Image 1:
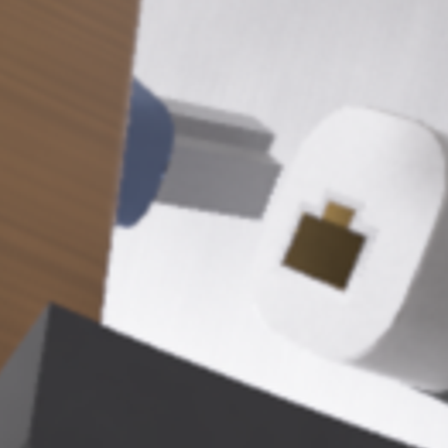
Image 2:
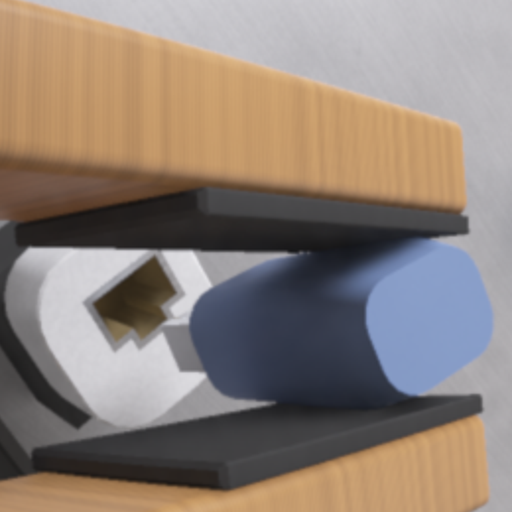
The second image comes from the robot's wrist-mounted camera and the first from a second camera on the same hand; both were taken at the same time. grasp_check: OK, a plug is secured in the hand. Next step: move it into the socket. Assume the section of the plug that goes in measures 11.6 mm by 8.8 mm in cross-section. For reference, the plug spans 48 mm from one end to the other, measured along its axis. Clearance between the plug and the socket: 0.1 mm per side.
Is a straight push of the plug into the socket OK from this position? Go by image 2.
No. Tilt the plug's tail end 9° toward the bottom of the picture and 6° further from the camera, pivoting on its tip. Twist it 12° anticlockwise, as seen from its tail end. Move the plug 1 mm toward the top of the picture and 5 mm nearer to the camera. Then slide it straight in.
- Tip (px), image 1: (248, 171)
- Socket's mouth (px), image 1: (323, 251)
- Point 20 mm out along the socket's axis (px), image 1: (186, 198)
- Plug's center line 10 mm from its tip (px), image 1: (169, 156)
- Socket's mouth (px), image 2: (135, 298)
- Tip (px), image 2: (204, 330)
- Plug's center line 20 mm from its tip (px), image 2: (278, 326)
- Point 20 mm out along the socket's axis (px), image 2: (201, 319)
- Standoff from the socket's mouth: 12 mm
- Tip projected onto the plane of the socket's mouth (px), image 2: (164, 317)
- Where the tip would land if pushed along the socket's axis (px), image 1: (327, 203)
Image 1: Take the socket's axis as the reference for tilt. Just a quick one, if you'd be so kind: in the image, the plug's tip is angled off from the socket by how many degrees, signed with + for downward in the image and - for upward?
-10°
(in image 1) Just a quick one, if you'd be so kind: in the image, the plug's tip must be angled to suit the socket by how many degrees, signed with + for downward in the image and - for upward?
+10°
